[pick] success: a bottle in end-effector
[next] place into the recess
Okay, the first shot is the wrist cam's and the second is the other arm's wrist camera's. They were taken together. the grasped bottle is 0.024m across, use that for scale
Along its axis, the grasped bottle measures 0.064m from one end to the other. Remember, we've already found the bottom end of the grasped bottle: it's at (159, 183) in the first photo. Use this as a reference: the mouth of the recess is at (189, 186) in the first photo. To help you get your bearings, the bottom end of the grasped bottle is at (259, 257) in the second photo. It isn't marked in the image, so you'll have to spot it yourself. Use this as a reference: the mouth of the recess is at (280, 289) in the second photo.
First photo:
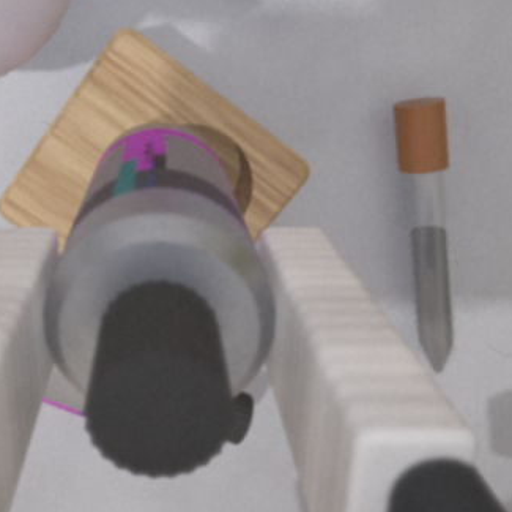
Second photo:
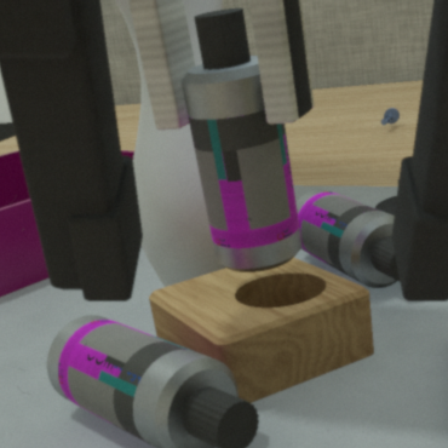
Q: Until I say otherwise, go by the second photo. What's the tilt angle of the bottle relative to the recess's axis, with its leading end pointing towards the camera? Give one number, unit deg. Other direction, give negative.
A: -3
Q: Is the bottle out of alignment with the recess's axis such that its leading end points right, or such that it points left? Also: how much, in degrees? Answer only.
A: right, 1 degree
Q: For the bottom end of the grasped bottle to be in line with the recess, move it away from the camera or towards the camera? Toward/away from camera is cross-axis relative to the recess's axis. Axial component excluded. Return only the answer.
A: towards
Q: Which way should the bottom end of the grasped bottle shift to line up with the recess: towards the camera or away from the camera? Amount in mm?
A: towards, 5.2 mm
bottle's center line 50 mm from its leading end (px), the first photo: (159, 325)
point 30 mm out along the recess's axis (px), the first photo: (201, 235)
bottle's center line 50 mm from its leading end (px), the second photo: (228, 71)
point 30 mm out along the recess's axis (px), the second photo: (266, 182)
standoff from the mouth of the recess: 8.2 mm
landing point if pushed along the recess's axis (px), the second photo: (263, 285)
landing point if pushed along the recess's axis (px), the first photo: (159, 173)
